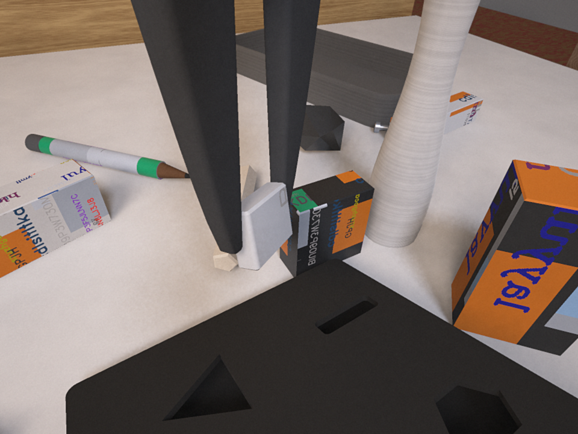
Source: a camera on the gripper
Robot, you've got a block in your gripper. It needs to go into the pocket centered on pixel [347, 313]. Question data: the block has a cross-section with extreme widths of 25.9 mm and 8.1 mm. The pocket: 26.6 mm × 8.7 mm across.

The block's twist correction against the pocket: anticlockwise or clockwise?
The twist correction is clockwise.

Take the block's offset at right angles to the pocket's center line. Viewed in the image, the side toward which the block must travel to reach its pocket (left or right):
Right

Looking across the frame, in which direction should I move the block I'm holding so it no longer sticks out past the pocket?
To the right.

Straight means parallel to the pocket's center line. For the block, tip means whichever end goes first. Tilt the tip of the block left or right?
Right

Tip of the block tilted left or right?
Left

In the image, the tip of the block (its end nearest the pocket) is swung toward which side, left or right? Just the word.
left

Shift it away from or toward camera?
Away
